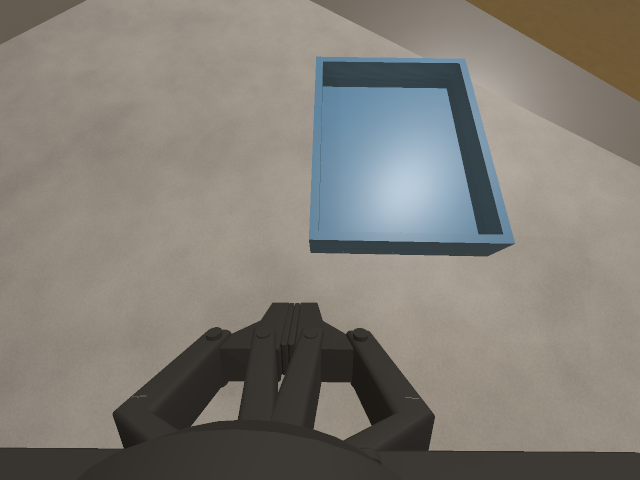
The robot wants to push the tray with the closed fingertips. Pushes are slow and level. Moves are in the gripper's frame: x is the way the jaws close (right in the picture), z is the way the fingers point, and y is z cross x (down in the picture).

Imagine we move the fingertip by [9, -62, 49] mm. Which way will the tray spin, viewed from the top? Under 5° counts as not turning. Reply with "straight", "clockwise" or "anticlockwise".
clockwise

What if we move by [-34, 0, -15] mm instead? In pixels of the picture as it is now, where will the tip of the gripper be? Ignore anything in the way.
[191, 341]
